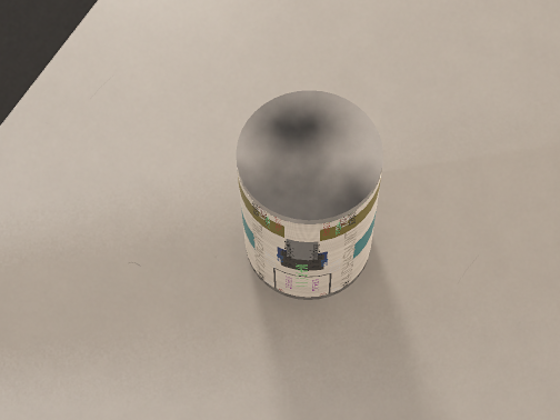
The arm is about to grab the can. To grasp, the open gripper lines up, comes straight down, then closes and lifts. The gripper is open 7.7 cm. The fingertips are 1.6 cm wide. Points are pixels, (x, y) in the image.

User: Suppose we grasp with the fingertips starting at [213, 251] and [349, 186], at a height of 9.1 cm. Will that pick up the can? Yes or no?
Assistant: No
